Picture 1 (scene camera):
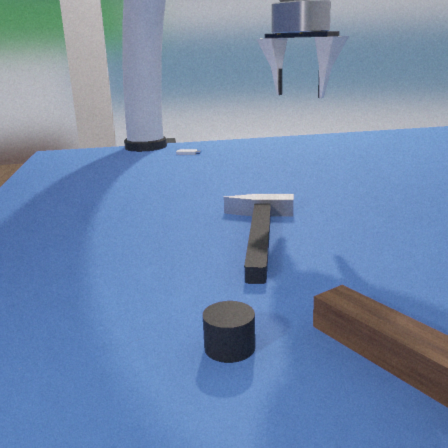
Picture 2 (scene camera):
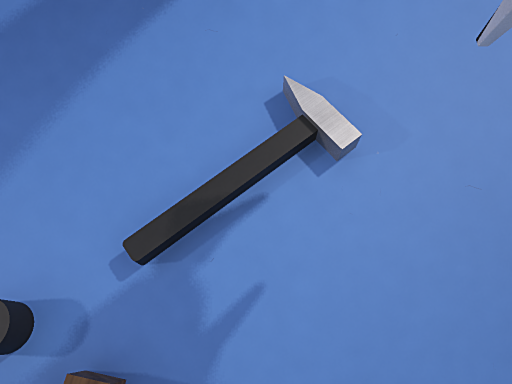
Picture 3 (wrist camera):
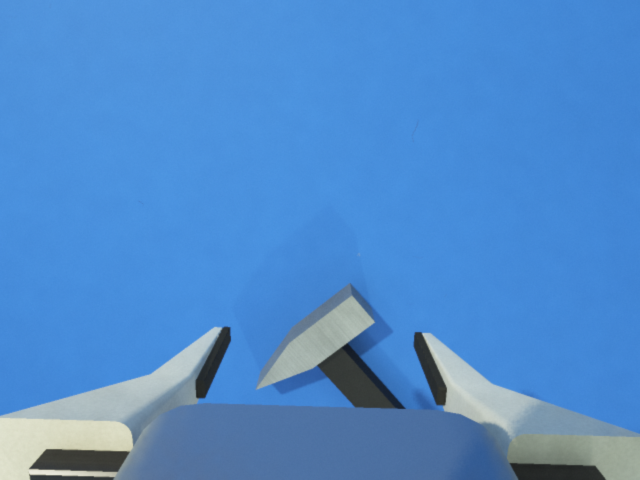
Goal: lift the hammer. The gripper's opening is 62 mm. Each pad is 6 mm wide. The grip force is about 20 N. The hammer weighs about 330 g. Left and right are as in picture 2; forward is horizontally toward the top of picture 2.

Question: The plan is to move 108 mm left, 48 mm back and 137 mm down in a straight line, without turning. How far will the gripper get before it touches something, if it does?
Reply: About 166 mm
